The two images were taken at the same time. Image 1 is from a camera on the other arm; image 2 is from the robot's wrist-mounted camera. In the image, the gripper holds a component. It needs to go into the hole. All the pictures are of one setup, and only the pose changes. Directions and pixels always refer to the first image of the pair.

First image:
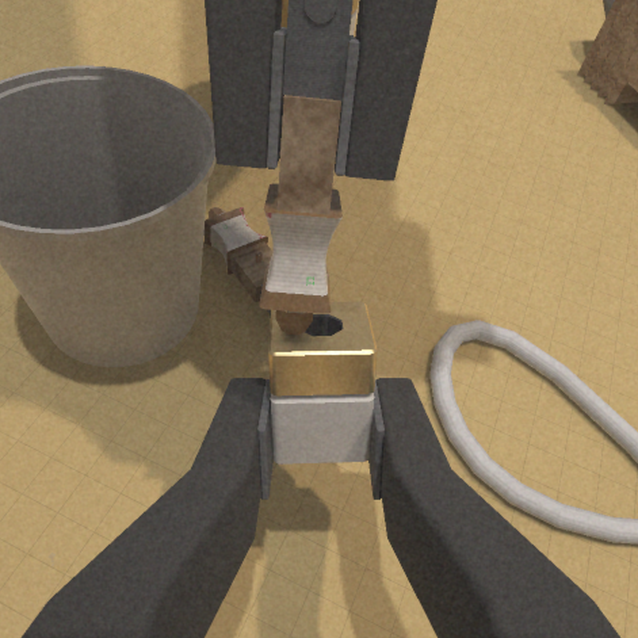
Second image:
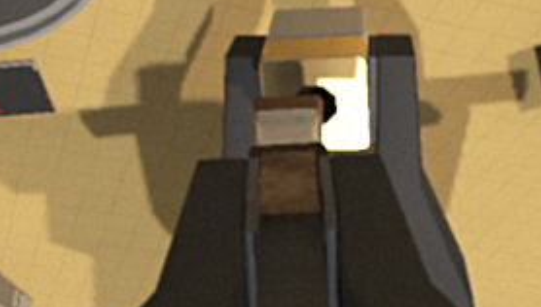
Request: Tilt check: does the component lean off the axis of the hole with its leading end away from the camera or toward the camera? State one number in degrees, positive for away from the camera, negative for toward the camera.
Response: 0

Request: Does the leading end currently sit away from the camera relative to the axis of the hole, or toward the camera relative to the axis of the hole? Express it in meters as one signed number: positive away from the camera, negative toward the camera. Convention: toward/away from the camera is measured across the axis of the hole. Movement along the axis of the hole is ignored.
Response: -0.0018

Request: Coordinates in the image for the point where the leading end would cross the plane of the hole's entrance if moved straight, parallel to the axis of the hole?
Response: [293, 330]

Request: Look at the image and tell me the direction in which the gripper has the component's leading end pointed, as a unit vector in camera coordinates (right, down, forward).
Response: [-0.09, 0.87, 0.48]

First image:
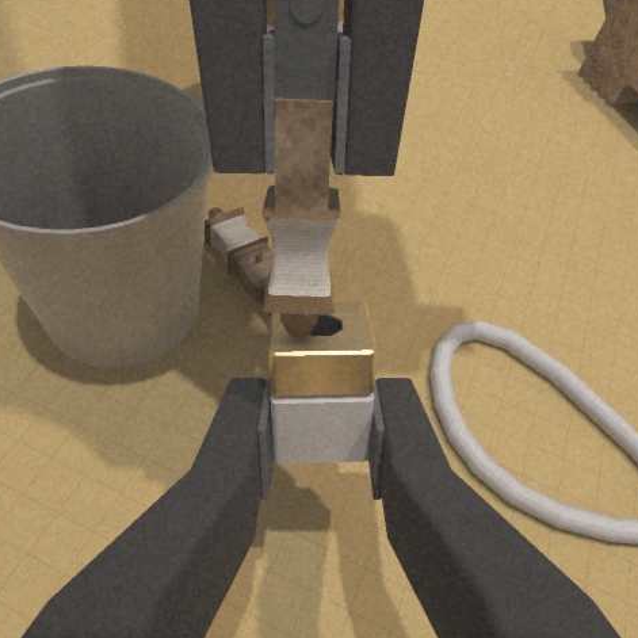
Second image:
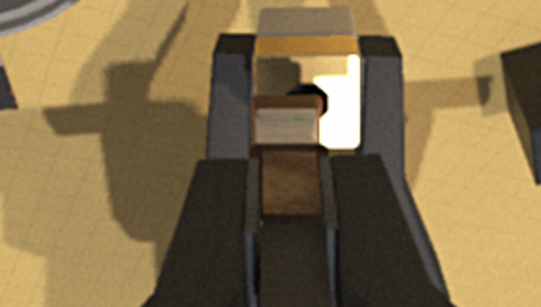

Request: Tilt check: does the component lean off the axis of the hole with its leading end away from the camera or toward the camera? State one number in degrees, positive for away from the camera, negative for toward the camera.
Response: +1

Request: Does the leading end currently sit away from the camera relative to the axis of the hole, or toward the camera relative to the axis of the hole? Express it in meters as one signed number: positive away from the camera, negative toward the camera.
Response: -0.0020

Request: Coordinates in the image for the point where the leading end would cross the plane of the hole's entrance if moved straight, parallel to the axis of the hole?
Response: [299, 331]

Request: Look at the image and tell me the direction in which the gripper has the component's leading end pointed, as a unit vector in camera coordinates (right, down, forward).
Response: [-0.04, 0.87, 0.50]

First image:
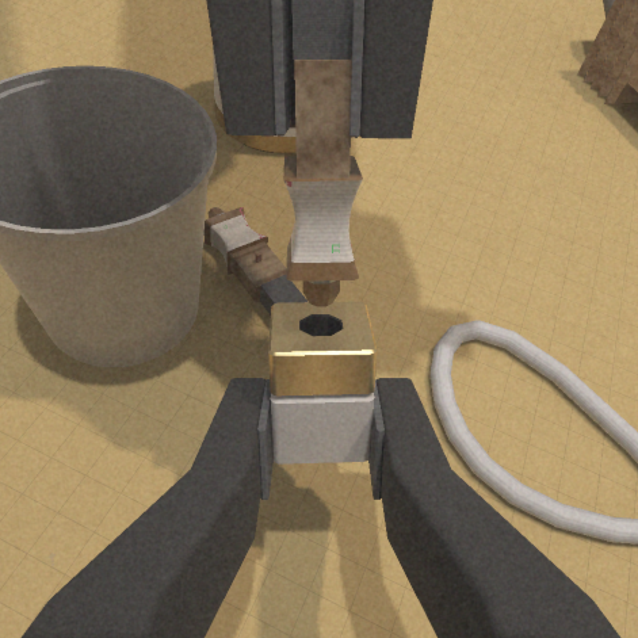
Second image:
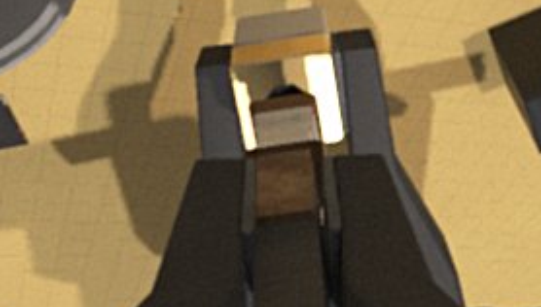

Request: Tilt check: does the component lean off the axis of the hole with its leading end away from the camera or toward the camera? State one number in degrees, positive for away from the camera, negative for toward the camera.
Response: 0

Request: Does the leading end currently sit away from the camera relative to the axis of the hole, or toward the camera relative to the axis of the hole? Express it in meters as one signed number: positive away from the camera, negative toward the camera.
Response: -0.0001

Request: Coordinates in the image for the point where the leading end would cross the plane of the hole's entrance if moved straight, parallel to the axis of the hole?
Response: [320, 325]

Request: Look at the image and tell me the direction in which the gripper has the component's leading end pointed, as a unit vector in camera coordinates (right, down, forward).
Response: [0.00, 0.87, 0.49]

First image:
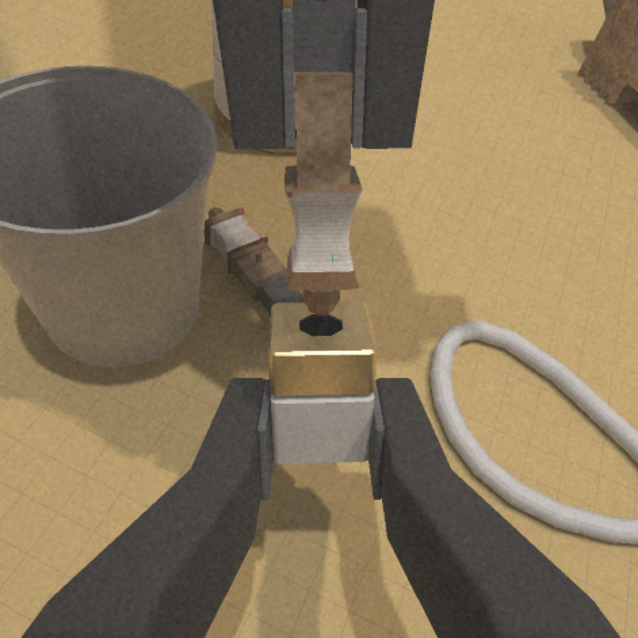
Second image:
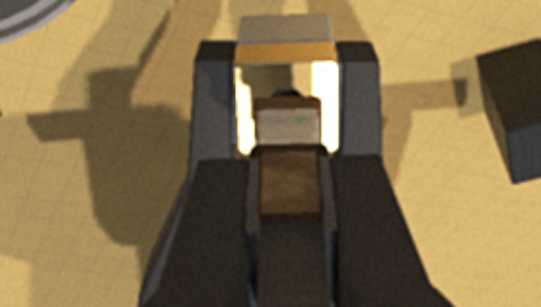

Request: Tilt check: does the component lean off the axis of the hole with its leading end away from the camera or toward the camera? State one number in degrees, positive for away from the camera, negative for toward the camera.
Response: 0

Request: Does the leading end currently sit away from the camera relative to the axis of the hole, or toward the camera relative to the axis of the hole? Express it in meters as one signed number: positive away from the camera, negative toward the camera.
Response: 0.0000

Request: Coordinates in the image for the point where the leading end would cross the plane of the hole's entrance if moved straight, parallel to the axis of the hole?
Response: [320, 324]

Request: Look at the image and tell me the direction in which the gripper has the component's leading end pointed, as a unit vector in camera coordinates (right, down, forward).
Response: [0.00, 0.87, 0.49]

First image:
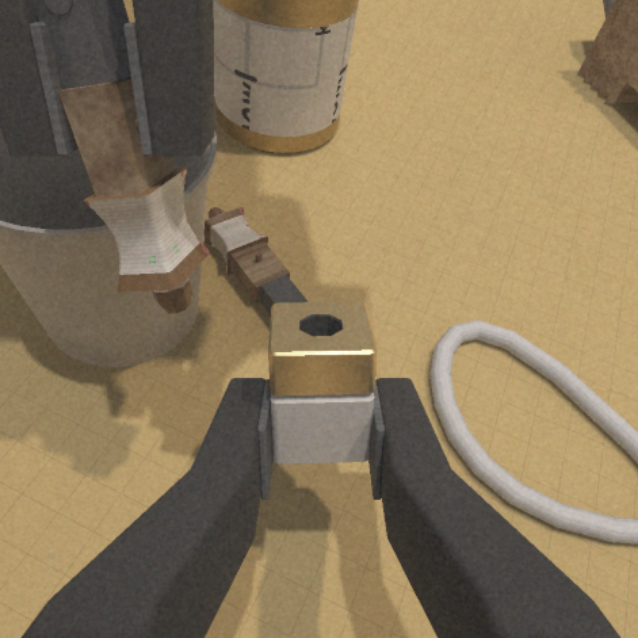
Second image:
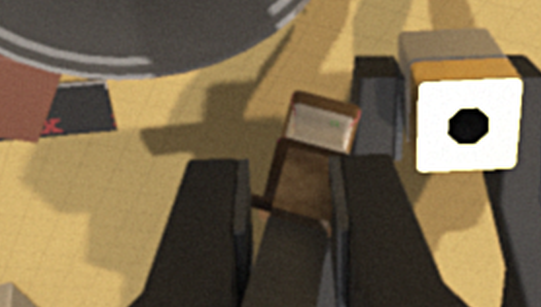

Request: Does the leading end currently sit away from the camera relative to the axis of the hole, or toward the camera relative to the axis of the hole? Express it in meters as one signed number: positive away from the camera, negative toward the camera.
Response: +0.0062

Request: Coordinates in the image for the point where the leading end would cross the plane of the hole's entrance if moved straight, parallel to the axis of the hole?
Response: [178, 316]

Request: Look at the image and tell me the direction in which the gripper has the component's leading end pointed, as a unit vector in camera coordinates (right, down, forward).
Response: [0.15, 0.86, 0.49]

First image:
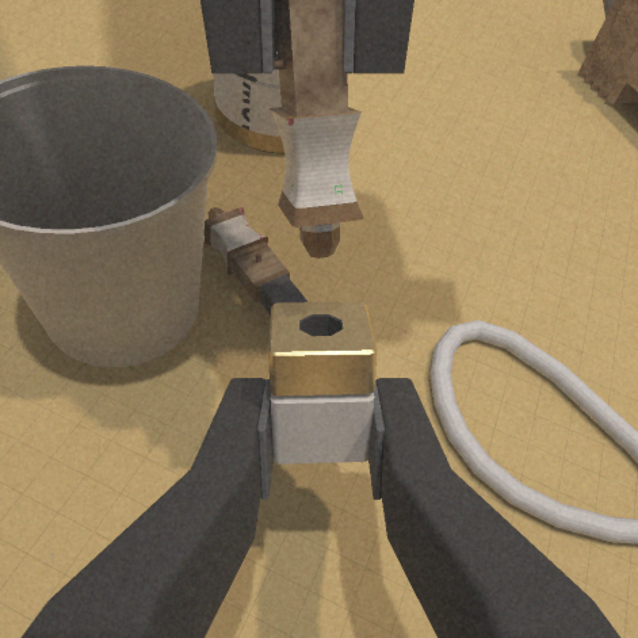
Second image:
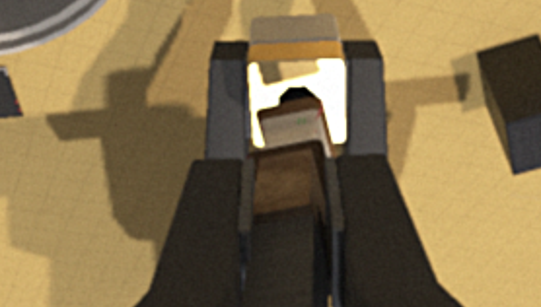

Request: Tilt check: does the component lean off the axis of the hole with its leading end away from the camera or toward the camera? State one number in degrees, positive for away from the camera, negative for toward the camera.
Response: -3

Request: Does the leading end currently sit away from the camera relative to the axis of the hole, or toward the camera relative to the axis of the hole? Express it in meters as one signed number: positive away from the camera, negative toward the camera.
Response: +0.0021

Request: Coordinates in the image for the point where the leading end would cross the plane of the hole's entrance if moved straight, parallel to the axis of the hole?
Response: [320, 318]

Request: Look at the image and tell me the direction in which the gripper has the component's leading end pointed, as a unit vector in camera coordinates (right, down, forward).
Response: [0.05, 0.89, 0.45]
